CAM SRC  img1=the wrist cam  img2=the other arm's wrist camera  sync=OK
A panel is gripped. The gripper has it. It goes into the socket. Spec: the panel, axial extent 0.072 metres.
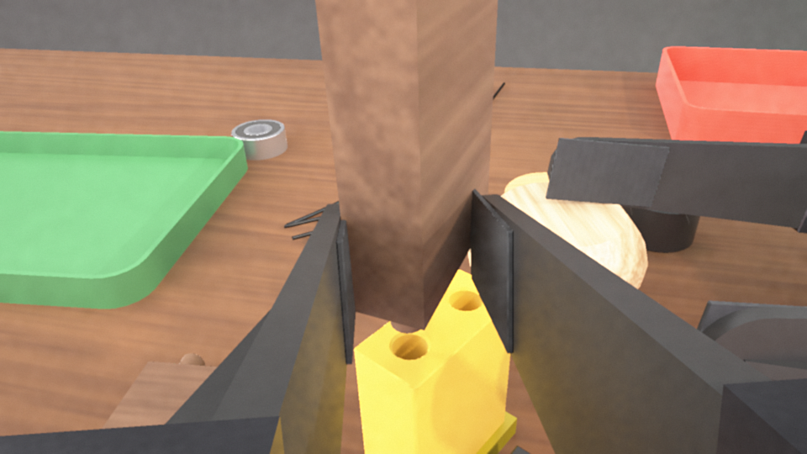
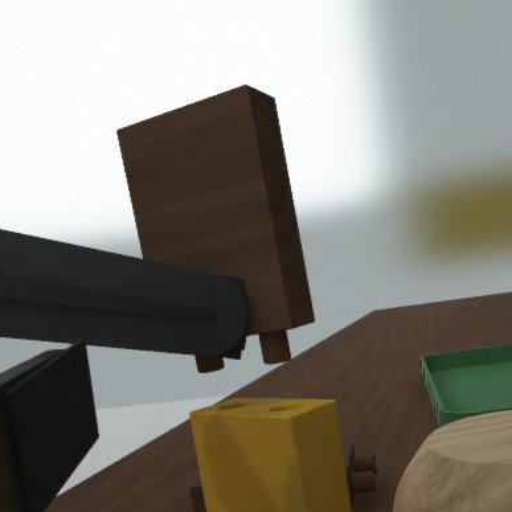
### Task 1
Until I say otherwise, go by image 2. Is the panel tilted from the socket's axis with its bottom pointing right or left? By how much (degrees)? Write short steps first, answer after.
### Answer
Bottom at [244, 366]
50 mm back along its center line: [210, 192]
If it were straight, that would be at [215, 191]
The difference has a component of 5.8 px left
At about 3.59 px/mm, that's 5.8 / 3.59 = 1.6 mm
Its top leans asin(1.6 / 50) = 2° that way, so its bottom points right
So: Right, 2°
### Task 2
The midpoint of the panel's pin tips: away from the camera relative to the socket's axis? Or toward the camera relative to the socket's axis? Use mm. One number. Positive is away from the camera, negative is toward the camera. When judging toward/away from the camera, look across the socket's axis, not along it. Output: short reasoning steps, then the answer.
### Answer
Image 2: bottom at [244, 366], socket at [259, 406]
Image 1: bottom at [426, 292], socket at [439, 320]
Let g be the gap along the axis, d the offset away from image 2's camera, and s the offset to the right in image 2
s ≈ -2.6 mm
In image 2 it looks 12.0 mm out along the axis: 0.98 g + 0.18 d = 12.0
In image 1 it looks -2.9 mm across the axis (right is positive): -0.99 d - 0.17 s = -2.9
Solving: g = 11.6 mm, d = 3.4 mm
So: 3.4
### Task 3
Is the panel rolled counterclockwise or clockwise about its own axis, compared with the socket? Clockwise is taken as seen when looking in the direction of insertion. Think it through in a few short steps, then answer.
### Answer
Across its bottom, its midline runs from [200, 372] to [290, 360]
Matched to the socket, that would run from [211, 369] to [280, 363]
So it's rolled about 18° counterclockwise
So: Counterclockwise
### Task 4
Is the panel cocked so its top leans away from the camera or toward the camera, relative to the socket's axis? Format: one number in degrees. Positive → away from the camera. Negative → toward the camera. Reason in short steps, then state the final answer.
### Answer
Bottom at [244, 366]
50 mm back along its center line: [210, 192]
If it were straight, that would be at [215, 191]
The difference has a component of 0.4 px away from the camera
At about 0.6 px/mm, that's 0.4 / 0.6 = 0.7 mm
Its top leans asin(0.7 / 50) = 1° that way, so its bottom points toward the camera
So: 1
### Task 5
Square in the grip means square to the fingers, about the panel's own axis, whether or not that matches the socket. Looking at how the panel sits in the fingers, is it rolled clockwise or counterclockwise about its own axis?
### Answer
Clockwise
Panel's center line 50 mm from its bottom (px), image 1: [422, 89]
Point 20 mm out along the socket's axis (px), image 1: [439, 255]
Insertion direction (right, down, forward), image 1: [0.03, 0.85, 0.53]
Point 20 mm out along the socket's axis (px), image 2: [248, 337]
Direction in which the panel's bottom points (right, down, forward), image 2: [0.18, 0.98, 0.12]
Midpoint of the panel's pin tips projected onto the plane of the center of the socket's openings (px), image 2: [250, 405]
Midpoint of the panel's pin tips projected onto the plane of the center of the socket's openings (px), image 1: [427, 329]
